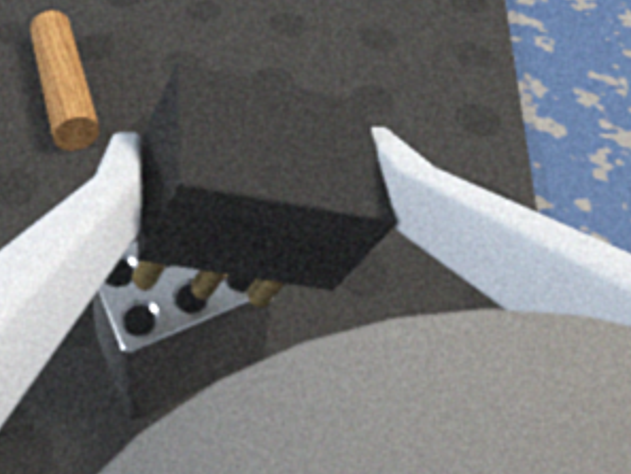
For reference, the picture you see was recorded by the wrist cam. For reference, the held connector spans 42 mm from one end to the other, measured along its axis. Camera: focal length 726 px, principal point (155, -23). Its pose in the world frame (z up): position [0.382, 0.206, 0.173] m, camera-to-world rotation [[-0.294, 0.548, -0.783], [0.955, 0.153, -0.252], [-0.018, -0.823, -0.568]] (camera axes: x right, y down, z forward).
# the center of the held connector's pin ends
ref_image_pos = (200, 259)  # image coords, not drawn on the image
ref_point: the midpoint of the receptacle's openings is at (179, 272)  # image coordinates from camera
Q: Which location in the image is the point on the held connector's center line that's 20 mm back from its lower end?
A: (235, 207)
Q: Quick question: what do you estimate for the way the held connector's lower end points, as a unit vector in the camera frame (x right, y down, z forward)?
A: [-0.29, 0.73, 0.62]
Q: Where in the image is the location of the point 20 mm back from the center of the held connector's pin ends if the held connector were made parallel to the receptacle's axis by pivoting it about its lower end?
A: (202, 195)
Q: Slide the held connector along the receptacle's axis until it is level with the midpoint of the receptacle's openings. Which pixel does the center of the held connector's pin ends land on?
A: (199, 292)
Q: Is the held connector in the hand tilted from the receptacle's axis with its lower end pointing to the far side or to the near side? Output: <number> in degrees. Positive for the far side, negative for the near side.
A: 5
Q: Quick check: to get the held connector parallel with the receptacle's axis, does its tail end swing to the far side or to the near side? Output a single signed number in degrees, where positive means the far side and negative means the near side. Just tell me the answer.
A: 5
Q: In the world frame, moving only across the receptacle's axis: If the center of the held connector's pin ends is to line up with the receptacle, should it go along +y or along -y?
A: -y
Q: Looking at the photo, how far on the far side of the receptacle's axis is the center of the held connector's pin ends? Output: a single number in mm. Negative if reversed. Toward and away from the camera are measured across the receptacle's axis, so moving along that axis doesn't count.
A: -4.4
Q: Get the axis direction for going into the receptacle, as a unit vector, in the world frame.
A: [0.00, 0.00, -1.00]
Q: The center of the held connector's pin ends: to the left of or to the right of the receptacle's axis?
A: Right
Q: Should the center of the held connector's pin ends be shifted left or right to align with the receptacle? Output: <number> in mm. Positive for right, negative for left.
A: -4.4
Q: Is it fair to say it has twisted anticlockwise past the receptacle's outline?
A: No
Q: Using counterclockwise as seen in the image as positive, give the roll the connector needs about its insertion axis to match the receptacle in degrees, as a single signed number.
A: 23
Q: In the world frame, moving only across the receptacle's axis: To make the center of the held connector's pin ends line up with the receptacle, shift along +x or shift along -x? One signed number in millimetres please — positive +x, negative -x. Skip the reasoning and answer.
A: -3.2
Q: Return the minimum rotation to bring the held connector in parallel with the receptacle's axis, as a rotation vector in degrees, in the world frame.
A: [19, 0, 0]
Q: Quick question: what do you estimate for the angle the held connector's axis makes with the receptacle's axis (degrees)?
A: 19 degrees
